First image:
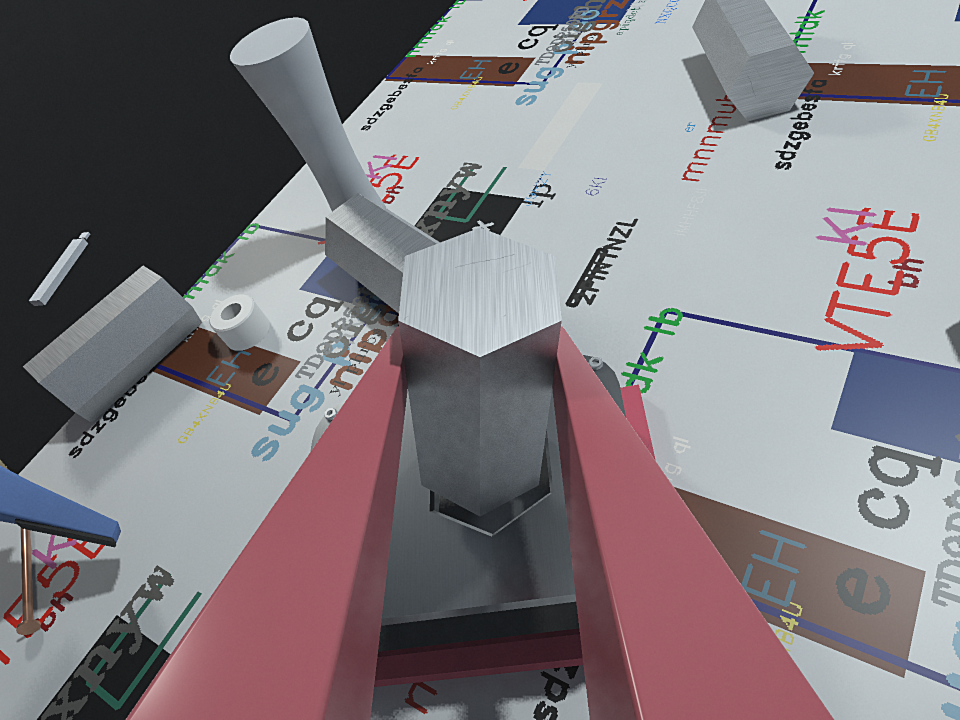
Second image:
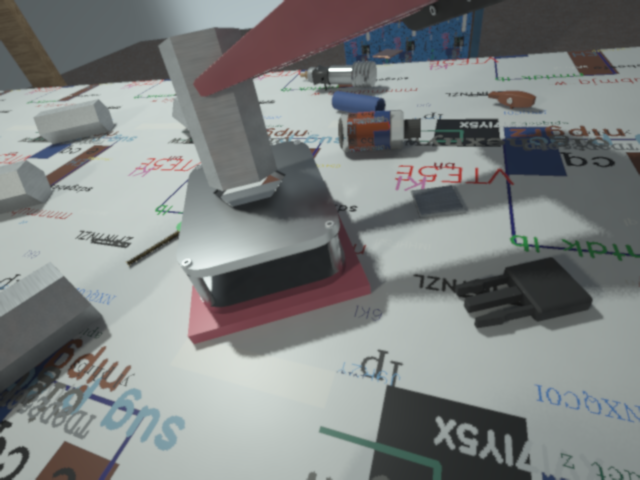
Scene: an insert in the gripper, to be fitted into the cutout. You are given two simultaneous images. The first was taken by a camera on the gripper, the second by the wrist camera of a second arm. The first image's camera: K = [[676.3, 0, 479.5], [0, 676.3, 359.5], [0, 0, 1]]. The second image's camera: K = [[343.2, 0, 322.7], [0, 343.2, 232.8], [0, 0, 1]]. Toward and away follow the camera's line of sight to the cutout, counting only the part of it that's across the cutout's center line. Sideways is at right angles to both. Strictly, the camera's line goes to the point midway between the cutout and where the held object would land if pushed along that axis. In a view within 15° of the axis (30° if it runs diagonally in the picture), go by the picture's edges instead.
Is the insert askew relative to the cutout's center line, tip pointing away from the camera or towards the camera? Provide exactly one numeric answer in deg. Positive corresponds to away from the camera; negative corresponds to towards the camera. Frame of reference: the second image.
-16
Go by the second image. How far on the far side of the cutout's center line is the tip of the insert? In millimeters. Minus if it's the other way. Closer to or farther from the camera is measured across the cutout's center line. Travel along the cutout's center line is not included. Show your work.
The second image: tip at (243, 178), cutout at (249, 183)
The first image: tip at (480, 455), cutout at (489, 469)
Let g be the gap along the axis, d the offset away from the second image's camera, and s the offset to the right in the second image
s ≈ -1.9 mm
In the second image it looks 3.7 mm out along the axis: 0.87 g + 0.49 d = 3.7
In the first image it looks -0.4 mm across the axis (right is positive): 0.96 d - 0.27 s = -0.4
Solving: g = 4.8 mm, d = -1.0 mm
Answer: -1.0
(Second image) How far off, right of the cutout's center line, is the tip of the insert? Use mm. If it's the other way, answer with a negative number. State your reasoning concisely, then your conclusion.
Tip at (243, 178), cutout at (249, 183)
Gap along the axis ≈ 4.8 mm
Pushed straight in, it lands at (246, 185)
Its miss has a component of 3.7 px left
Scale that way ≈ 1.93 px/mm
Offset = 3.7 / 1.93 = 1.9 mm
Answer: -1.9
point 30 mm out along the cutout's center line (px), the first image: (456, 409)
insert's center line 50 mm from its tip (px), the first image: (480, 335)
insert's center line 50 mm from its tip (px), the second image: (210, 73)
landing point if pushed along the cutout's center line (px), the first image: (484, 464)
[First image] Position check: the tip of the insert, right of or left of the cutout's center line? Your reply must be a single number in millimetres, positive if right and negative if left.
-0.4
